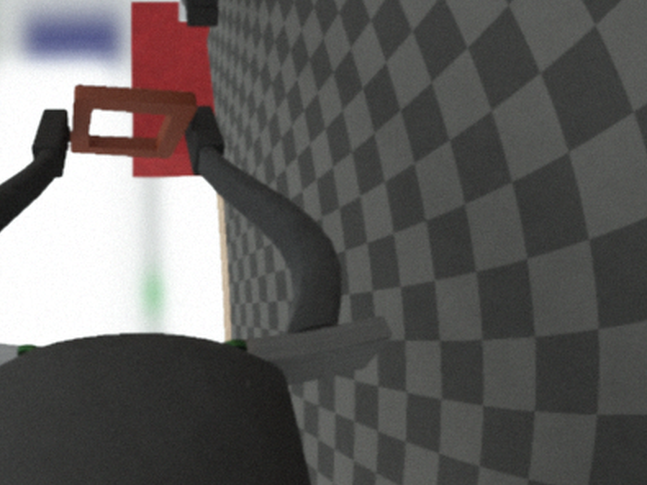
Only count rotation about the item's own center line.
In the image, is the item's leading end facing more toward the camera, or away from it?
away

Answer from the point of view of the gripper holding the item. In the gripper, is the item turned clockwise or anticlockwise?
clockwise

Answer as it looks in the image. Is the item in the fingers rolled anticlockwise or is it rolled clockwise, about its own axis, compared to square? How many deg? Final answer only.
9 degrees clockwise
